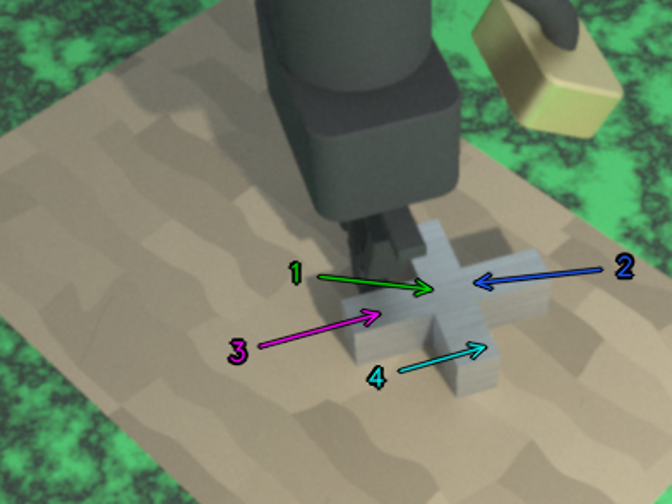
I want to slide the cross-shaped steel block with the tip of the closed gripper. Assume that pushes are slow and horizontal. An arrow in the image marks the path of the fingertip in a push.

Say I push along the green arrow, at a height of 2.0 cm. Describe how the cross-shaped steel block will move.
It slides along with almost no turn.
